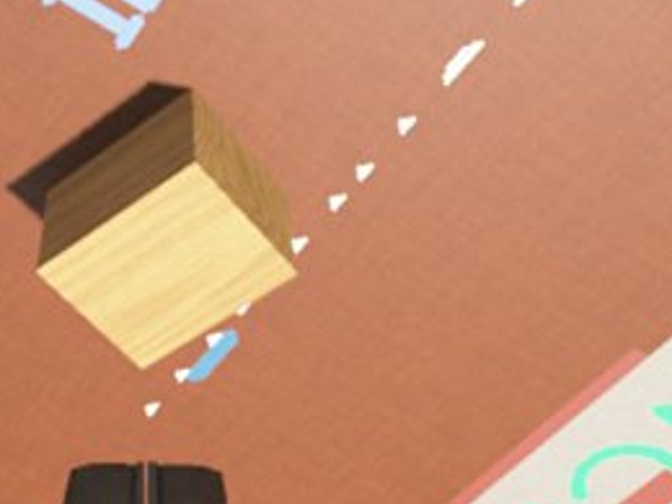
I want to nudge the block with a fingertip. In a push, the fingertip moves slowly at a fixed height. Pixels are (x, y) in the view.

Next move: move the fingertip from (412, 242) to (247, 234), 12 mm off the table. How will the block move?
It slides along with almost no turn.
